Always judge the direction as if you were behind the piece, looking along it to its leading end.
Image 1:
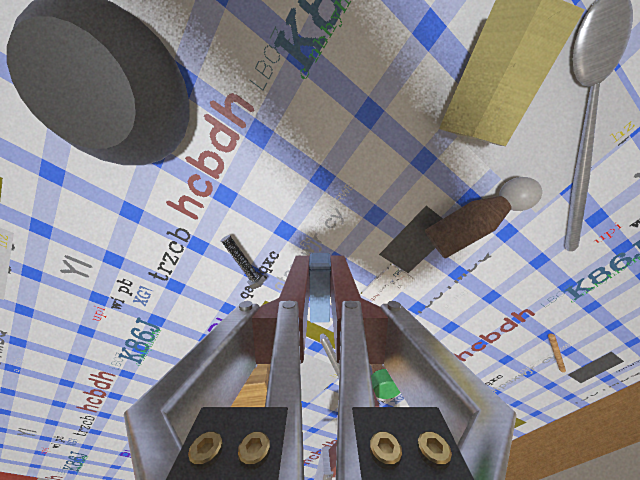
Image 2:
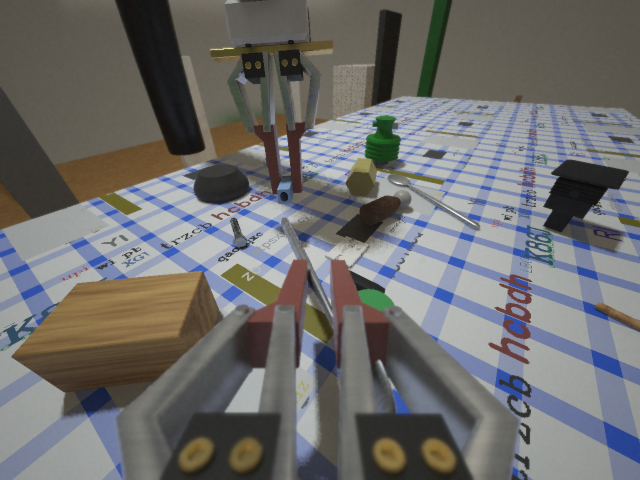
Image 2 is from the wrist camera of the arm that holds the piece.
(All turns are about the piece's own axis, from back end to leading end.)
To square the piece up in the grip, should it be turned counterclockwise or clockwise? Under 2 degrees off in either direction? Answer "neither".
counterclockwise

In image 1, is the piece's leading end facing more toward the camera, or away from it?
toward

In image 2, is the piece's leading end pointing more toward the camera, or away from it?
away
